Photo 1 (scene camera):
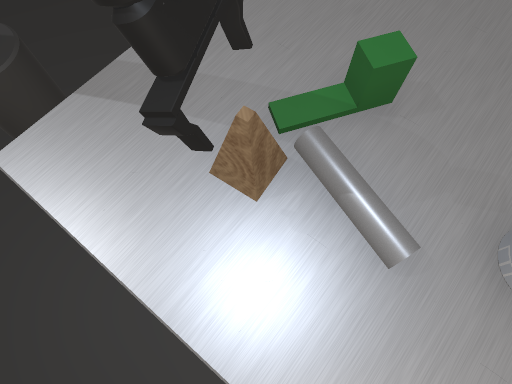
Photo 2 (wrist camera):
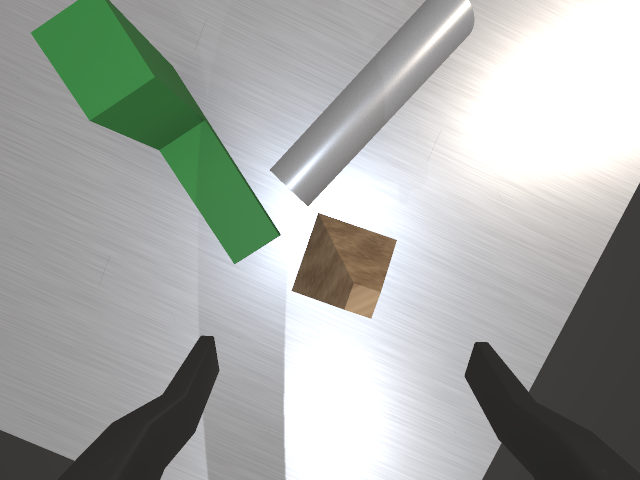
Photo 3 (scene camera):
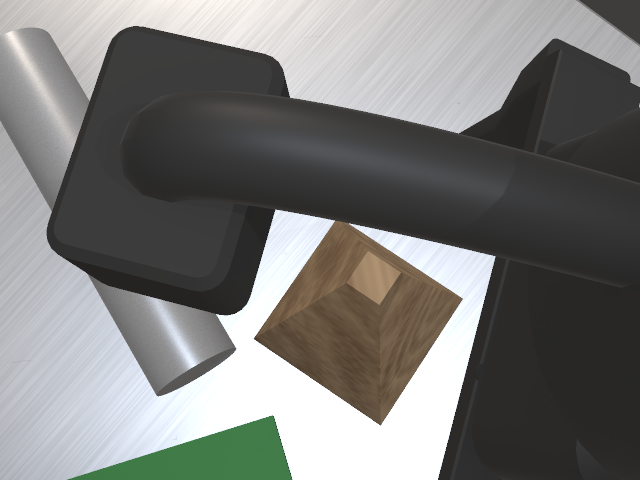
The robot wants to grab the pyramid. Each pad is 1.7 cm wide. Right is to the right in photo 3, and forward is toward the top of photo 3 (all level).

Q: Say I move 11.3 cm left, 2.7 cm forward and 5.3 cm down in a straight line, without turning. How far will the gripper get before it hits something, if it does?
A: All the way
